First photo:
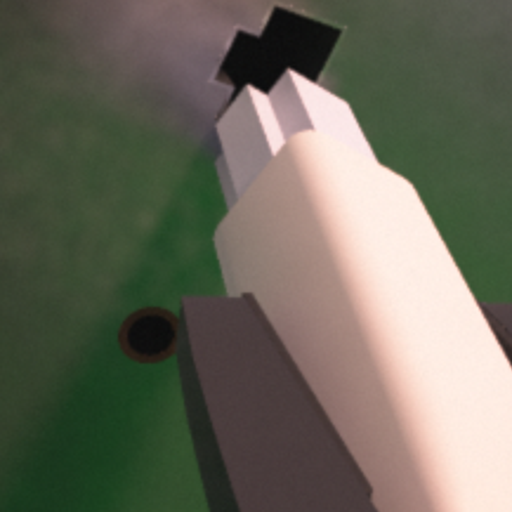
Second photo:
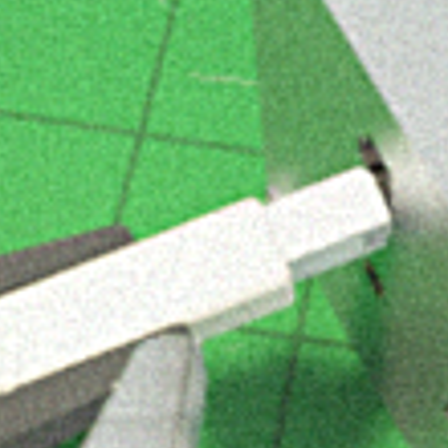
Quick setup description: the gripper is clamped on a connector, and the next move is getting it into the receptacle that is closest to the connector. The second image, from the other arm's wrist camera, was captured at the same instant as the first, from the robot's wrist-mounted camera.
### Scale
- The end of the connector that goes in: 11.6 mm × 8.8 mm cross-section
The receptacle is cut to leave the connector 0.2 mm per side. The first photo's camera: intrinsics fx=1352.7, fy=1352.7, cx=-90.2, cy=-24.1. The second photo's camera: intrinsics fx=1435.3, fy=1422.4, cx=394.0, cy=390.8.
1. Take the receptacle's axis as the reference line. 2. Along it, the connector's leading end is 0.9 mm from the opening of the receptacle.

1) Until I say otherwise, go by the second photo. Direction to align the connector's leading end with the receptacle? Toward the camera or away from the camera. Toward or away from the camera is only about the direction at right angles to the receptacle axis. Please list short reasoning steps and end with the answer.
The second photo: leading end at [379, 209], receptacle at [378, 176]
The first photo: leading end at [279, 131], receptacle at [280, 74]
Let g be the gap along the axis, d the offset away from the second photo's camera, and s the offset downward in the second photo
s ≈ 4.1 mm
In the second photo it looks 1.7 mm out along the axis: 0.97 g + 0.25 d = 1.7
In the first photo it looks -3.3 mm across the axis (right is positive): -1.0 d + 0.06 s = -3.3
Solving: g = 0.8 mm, d = 3.5 mm
So: toward
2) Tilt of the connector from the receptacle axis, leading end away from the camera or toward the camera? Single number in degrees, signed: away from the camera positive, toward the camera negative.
-6
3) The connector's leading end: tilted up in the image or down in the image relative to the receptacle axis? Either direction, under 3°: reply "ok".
ok
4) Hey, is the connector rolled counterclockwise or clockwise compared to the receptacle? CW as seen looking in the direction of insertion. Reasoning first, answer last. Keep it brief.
Across its leading end, its midline runs from [366, 181] to [392, 238]
Matched to the receptacle, that would run from [366, 183] to [392, 236]
So it's rolled about 10° clockwise
So: clockwise
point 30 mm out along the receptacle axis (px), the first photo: [400, 230]
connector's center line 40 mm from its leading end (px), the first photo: [390, 414]
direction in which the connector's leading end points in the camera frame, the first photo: [0.07, -0.36, 0.93]
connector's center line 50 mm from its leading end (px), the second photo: [29, 350]
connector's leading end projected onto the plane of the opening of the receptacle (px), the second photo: [384, 207]
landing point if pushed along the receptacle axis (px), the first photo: [276, 128]
